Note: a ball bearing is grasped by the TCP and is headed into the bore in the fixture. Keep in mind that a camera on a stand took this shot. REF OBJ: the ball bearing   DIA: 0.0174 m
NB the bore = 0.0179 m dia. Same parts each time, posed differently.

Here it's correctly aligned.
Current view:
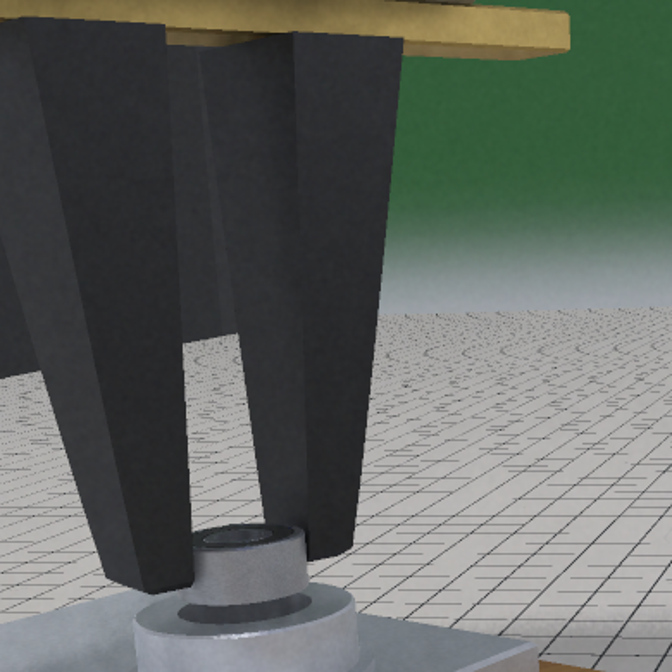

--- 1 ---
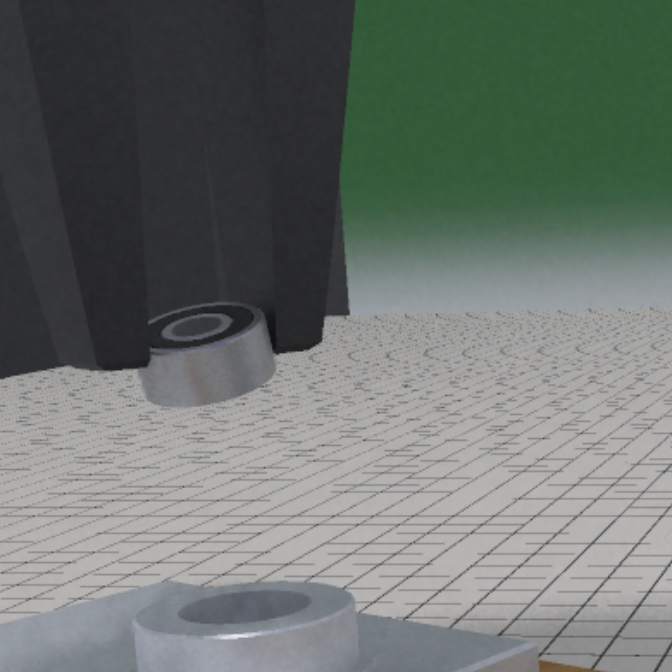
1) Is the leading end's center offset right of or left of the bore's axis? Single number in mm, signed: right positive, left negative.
-2
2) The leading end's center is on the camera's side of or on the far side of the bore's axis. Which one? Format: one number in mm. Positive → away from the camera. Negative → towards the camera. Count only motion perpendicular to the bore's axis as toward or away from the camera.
-1
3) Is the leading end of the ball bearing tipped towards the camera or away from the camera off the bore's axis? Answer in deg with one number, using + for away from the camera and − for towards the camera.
16
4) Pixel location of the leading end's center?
[210, 379]
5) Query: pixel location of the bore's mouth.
[245, 606]
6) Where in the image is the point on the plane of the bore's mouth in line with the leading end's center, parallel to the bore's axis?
[232, 609]

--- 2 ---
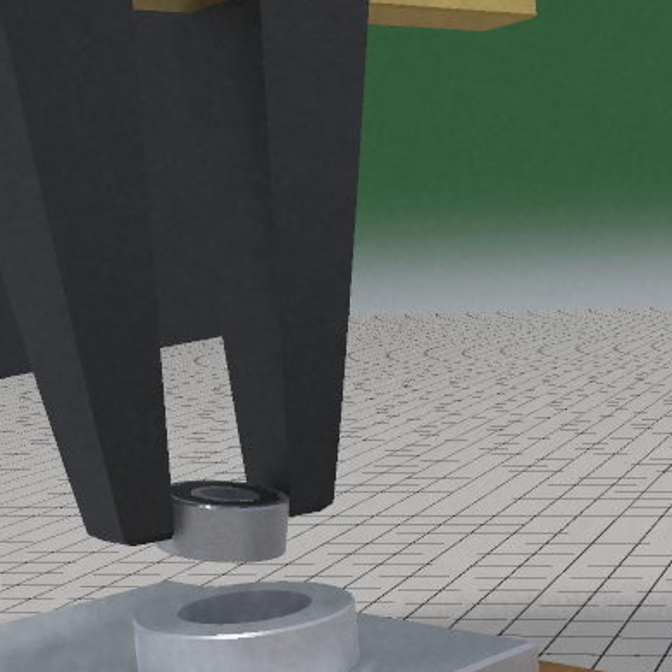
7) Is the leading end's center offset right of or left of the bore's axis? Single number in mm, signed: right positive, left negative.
-2
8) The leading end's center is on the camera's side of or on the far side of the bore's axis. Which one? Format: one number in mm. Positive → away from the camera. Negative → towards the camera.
4
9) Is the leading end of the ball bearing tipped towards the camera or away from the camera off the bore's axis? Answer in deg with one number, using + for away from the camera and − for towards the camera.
3
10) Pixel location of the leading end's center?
[221, 546]
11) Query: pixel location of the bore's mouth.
[245, 606]
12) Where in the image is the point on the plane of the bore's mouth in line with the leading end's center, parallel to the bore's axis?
[226, 601]

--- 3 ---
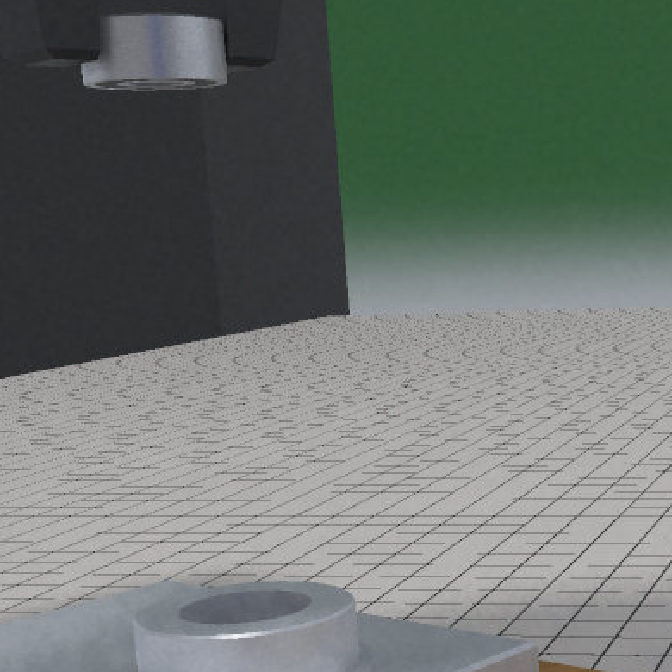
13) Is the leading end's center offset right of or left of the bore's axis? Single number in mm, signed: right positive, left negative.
-5
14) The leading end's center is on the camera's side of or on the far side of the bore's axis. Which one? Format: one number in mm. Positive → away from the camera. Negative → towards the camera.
-2
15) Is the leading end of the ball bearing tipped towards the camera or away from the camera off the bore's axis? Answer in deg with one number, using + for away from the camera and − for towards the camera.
0
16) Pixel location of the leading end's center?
[156, 83]
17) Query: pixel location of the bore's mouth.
[245, 606]
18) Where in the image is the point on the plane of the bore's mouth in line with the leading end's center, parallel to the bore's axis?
[208, 613]

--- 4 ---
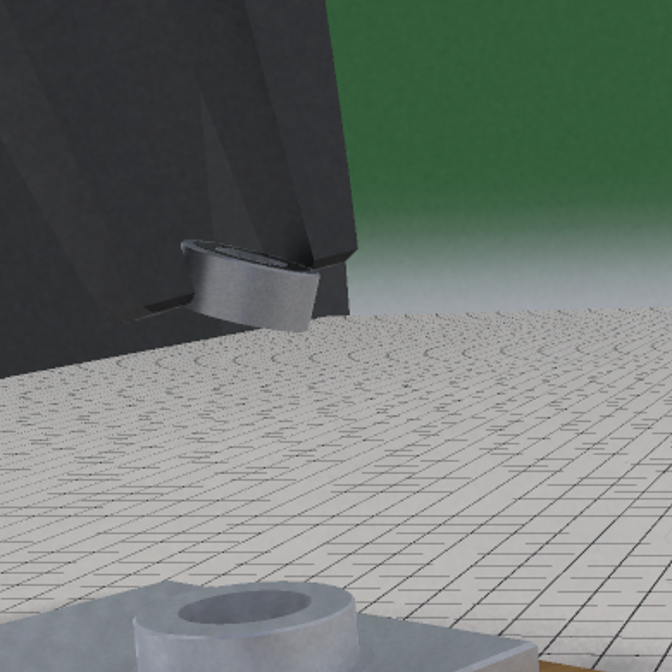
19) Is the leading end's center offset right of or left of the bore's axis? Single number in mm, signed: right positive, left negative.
3
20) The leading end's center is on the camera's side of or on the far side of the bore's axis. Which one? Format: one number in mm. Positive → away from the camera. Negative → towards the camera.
-7
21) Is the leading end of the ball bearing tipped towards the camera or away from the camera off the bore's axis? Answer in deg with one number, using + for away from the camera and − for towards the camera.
5
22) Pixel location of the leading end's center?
[240, 314]
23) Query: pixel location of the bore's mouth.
[245, 606]
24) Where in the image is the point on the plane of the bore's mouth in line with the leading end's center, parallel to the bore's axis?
[267, 616]

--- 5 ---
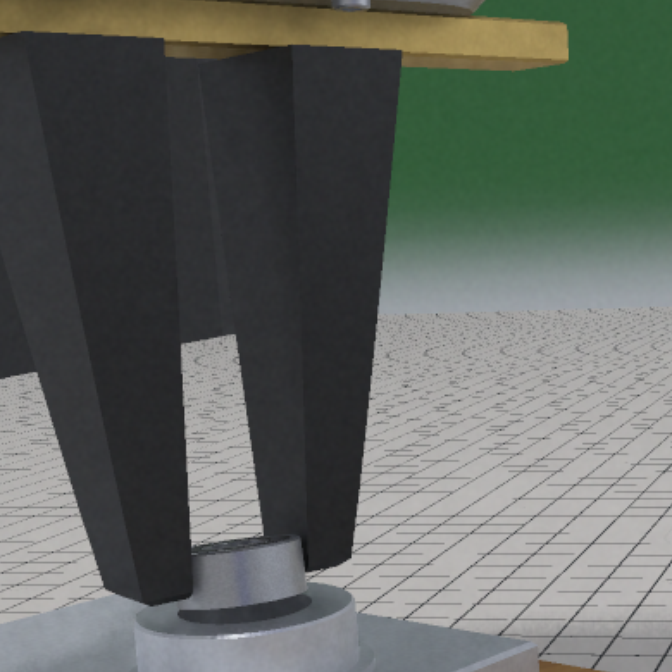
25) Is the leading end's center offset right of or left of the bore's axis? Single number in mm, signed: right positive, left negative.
0
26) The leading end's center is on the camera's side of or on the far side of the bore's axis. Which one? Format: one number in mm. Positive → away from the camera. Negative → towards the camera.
0
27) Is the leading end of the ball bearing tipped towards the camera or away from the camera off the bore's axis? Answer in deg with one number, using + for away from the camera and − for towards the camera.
-7
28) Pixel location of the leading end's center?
[242, 597]
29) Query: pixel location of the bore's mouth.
[245, 606]
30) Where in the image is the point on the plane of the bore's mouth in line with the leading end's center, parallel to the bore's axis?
[243, 606]
